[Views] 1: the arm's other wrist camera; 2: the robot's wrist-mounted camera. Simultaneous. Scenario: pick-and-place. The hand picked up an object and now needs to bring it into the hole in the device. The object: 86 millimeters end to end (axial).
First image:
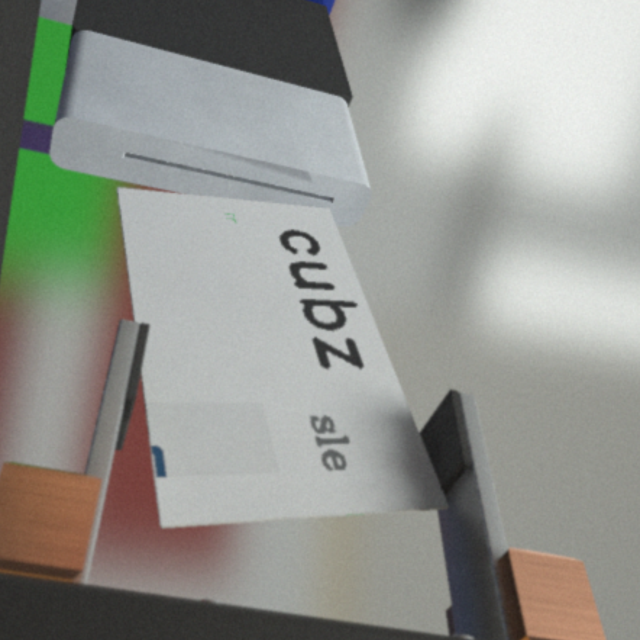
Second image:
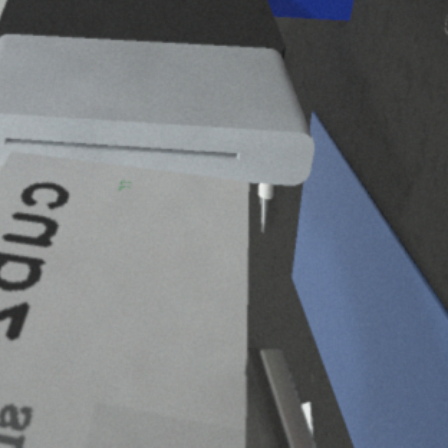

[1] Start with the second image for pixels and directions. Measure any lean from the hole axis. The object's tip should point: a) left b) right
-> a

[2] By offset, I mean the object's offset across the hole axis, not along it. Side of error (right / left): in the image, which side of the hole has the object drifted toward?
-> Right

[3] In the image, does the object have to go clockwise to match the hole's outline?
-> Yes.
